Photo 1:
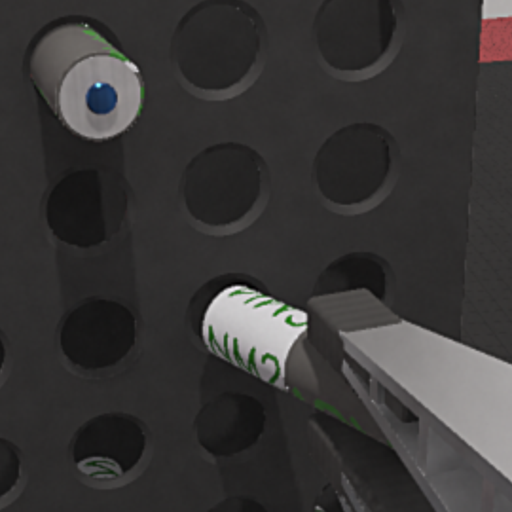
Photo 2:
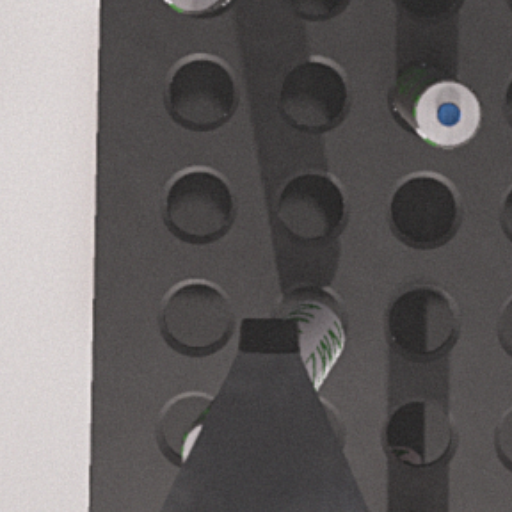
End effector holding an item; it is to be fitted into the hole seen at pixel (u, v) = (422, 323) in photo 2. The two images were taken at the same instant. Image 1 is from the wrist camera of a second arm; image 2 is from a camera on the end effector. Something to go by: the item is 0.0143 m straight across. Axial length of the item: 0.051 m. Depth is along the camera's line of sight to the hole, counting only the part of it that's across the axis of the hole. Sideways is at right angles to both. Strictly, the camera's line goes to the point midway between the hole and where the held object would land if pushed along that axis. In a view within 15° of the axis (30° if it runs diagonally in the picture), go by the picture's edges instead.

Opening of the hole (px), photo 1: [100, 337]
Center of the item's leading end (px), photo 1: [230, 320]
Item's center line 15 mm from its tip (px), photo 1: [283, 346]
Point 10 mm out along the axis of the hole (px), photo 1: [111, 361]
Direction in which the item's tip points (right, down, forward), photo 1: [-0.54, -0.29, 0.79]
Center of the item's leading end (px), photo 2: [314, 331]
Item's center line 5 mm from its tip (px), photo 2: [306, 341]
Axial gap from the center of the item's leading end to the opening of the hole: 3.8 mm
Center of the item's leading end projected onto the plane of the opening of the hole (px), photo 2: [313, 324]
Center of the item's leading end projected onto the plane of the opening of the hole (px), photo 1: [224, 312]
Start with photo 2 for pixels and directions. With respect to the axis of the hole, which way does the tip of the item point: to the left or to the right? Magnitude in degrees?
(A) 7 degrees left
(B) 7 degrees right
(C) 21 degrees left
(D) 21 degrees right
D
